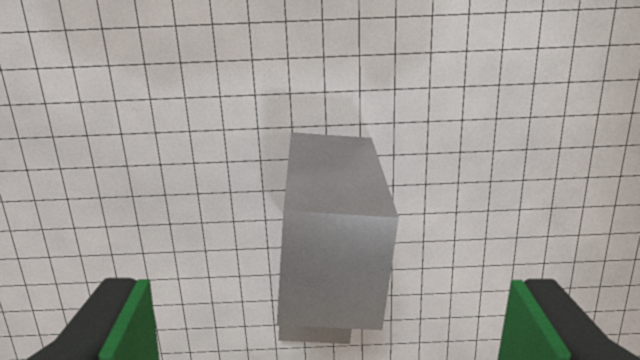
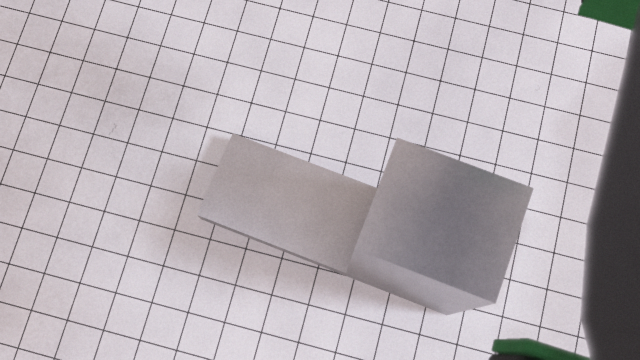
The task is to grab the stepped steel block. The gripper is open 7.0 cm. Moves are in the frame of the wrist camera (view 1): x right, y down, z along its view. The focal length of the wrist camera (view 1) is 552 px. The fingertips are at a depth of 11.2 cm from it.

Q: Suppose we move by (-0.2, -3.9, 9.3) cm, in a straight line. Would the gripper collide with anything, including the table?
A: No

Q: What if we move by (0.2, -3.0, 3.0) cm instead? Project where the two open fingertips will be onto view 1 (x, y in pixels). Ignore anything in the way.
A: (200, 178) and (473, 179)

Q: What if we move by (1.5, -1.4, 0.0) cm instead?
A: (232, 254) and (577, 255)

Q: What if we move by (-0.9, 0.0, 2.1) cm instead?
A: (145, 302) and (438, 302)

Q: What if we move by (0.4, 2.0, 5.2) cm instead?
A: (222, 347) and (458, 346)

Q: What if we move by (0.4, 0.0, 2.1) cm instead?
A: (199, 302) and (491, 302)

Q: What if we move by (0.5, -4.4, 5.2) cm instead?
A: (224, 130) and (461, 132)

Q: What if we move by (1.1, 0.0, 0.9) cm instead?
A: (217, 315) and (537, 315)
